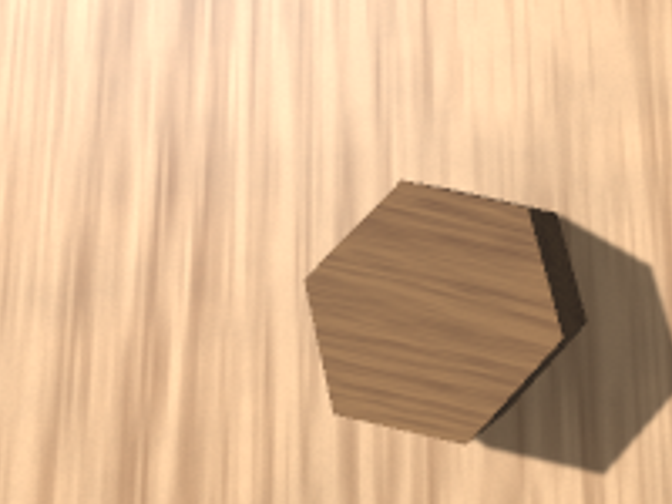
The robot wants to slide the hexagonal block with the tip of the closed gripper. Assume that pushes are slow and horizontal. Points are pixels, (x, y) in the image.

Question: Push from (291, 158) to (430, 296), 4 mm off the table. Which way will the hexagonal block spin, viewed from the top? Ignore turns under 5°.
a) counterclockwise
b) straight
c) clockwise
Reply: a
